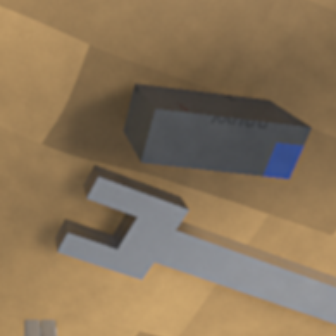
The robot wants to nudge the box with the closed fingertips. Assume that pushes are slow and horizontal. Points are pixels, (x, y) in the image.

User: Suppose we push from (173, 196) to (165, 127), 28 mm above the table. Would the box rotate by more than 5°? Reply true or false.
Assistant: true
